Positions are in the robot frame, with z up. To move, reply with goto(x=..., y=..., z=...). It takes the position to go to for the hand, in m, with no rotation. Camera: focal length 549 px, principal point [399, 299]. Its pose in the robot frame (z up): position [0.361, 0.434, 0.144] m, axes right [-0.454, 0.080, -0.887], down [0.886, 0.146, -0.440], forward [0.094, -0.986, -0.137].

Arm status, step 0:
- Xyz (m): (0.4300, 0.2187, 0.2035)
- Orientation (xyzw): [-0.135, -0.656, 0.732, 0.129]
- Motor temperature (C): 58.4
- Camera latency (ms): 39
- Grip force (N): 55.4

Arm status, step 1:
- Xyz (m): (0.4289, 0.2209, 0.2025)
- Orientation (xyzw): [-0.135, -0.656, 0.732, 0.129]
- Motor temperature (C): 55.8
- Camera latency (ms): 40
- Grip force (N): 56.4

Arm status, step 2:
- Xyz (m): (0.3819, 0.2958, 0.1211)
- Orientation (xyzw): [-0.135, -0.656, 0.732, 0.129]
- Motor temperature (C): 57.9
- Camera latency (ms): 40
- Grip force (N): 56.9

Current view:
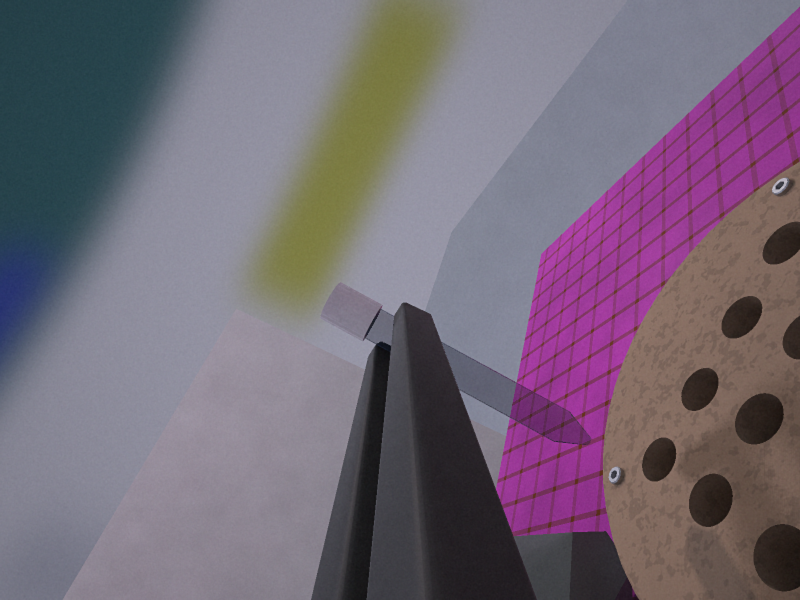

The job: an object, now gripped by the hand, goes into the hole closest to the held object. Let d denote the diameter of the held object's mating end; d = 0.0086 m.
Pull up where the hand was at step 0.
(0.4300, 0.2187, 0.2035)
